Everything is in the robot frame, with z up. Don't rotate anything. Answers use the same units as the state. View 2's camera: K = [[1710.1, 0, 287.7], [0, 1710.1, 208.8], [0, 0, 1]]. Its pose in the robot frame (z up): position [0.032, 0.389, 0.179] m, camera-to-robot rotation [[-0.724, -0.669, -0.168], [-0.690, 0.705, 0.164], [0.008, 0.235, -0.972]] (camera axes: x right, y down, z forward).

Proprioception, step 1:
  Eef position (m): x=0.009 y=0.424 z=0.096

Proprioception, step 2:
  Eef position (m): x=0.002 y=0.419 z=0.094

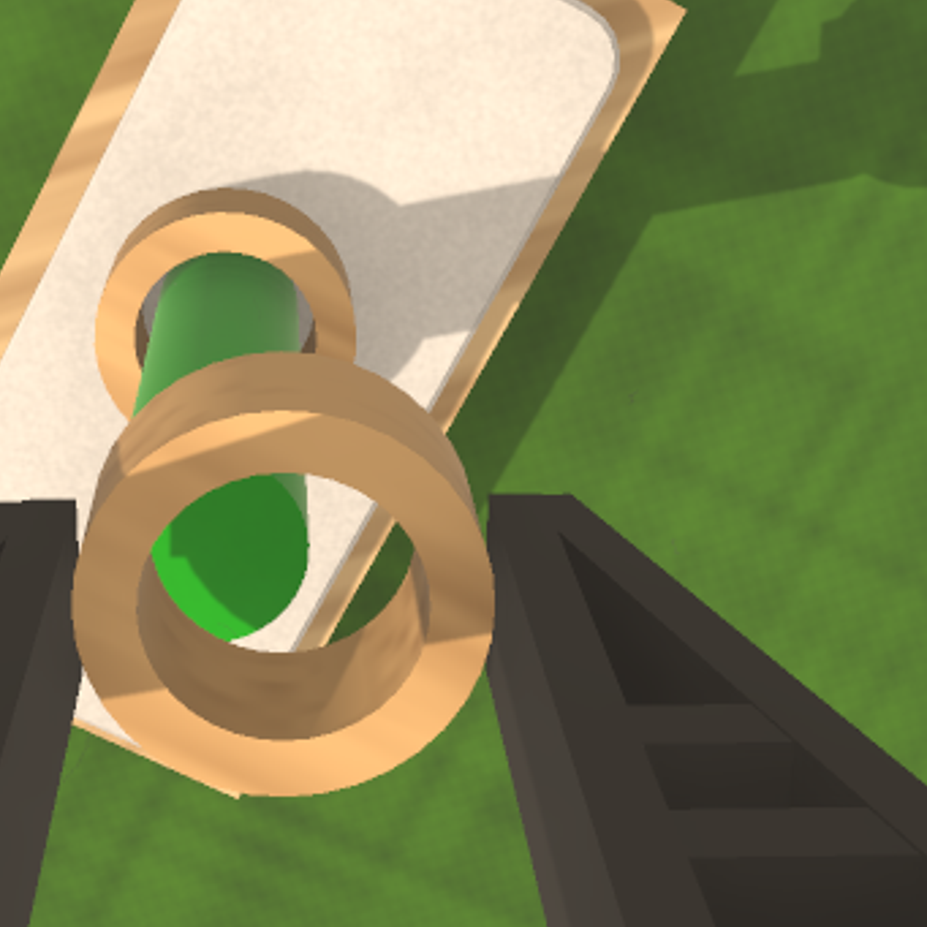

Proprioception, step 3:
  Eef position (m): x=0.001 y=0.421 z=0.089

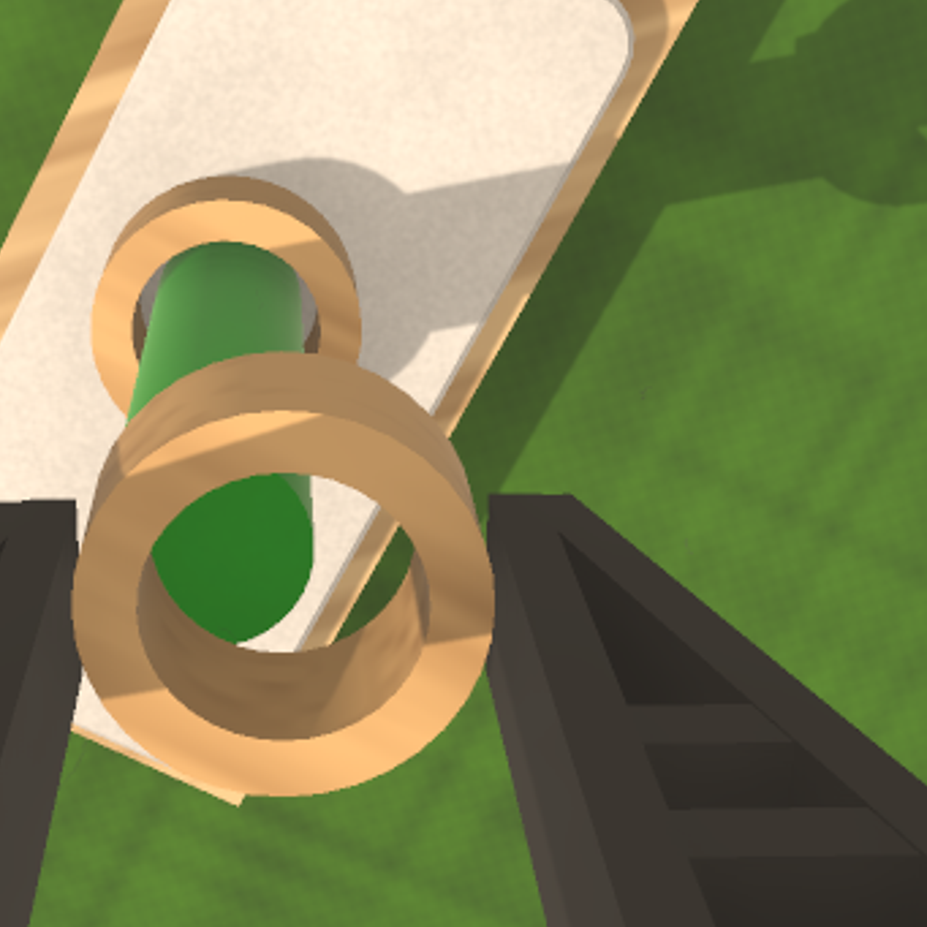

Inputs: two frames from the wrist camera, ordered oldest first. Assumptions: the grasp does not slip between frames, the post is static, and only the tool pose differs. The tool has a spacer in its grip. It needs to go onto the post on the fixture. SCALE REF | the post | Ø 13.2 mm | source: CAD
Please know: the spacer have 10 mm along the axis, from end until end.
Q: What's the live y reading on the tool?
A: 0.421
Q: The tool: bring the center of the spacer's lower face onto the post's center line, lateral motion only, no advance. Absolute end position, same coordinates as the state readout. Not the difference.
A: x=0.003 y=0.425 z=0.089
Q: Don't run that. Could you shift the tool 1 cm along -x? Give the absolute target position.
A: x=-0.009 y=0.421 z=0.089
